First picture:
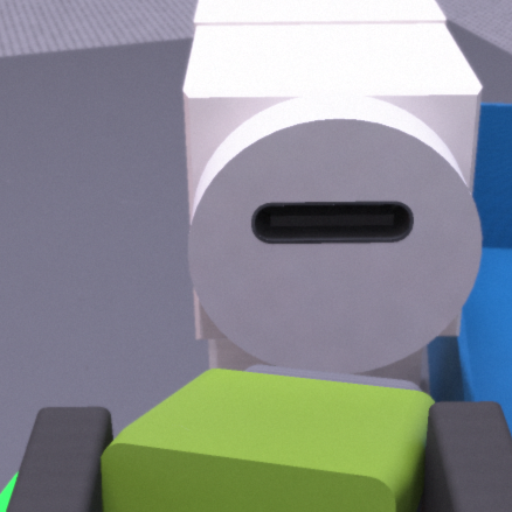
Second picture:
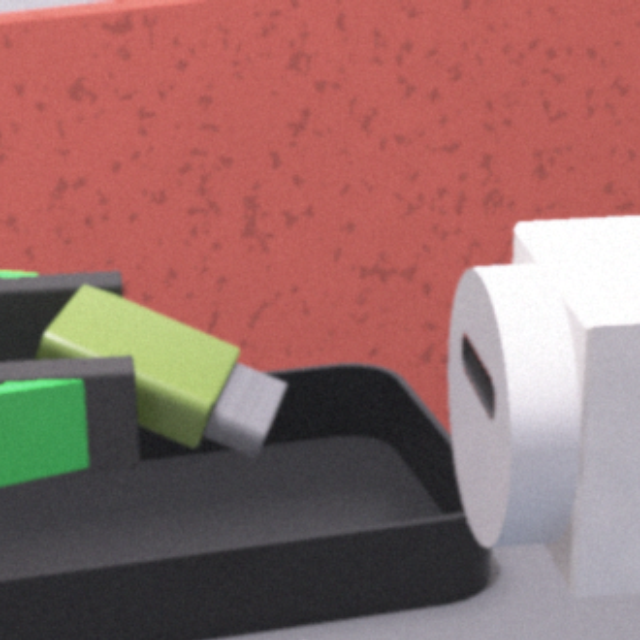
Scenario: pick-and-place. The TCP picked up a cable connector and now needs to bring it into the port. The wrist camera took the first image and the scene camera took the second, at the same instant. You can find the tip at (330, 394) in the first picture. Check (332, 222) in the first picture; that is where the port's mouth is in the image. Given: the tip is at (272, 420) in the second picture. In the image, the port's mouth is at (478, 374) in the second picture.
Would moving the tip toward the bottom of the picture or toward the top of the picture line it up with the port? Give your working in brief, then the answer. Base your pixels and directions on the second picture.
Tip at (272, 420), port at (478, 374)
Gap along the axis ≈ 40.4 mm
Pushed straight in, it lands at (473, 407)
Its miss has a component of 32.2 px toward the bottom of the picture
Scale that way ≈ 5.07 px/mm
Offset = 32.2 / 5.07 = 6.4 mm
Answer: up

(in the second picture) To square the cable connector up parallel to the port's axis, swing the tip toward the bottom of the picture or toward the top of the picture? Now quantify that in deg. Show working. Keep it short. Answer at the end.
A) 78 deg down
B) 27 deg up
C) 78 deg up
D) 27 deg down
Tip at (272, 420)
30 mm back along its center line: (131, 360)
If it were straight, that would be at (119, 429)
The difference has a component of 68.9 px toward the top of the picture
At about 5.11 px/mm, that's 68.9 / 5.11 = 13.5 mm
Its rear end leans asin(13.5 / 30) = 27° that way, so its tip points toward the bottom of the picture
Answer: B

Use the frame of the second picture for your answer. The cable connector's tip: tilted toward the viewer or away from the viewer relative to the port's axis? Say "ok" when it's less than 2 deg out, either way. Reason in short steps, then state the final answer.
If it were straight, the cable connector would be seen about 84° from end-on
It's seen about 90° from end-on
Its rear end leans 90 - 84 = 6° away from the viewer, so its tip points toward the viewer
Answer: toward

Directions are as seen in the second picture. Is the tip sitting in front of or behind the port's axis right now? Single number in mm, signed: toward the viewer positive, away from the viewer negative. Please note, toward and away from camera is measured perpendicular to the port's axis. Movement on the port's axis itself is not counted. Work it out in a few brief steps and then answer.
The second picture: tip at (272, 420), port at (478, 374)
The first picture: tip at (330, 394), port at (332, 222)
Let g be the gap along the axis, d the offset away from the second picture's camera, and s the offset downward in the second picture
s ≈ 6.3 mm
In the second picture it looks 40.7 mm out along the axis: 0.98 g + 0.22 d = 40.7
In the first picture it looks -3.9 mm across the axis (right is positive): -0.96 d + 0.28 s = -3.9
Solving: g = 40.2 mm, d = 5.9 mm
Answer: -5.9
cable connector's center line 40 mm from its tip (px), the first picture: (255, 487)
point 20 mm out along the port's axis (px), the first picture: (340, 278)
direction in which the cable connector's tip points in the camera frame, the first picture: [0.26, -0.06, 0.96]
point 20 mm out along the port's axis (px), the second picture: (377, 381)
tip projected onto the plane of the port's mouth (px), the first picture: (317, 261)
